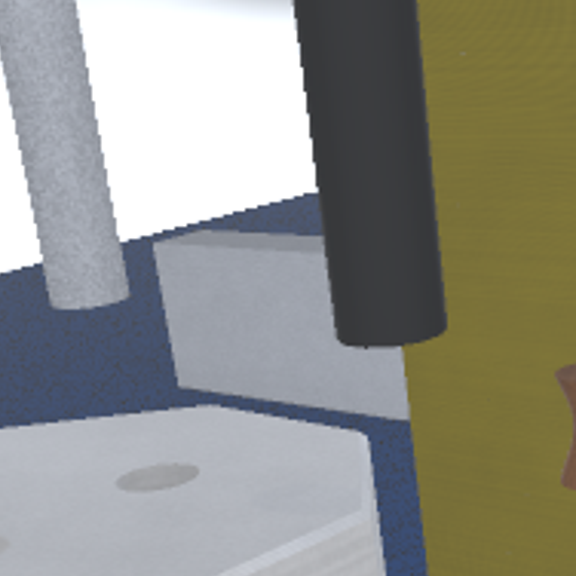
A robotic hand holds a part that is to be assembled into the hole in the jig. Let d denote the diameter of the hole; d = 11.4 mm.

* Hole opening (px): (157, 477)
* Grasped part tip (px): (90, 299)
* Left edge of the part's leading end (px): (51, 305)
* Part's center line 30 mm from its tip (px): (40, 43)
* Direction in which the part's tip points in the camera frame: [0.09, 0.90, 0.43]
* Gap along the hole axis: 0.0250 m
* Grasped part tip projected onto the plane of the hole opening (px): (128, 488)

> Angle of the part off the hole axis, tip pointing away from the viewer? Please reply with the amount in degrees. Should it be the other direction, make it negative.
0
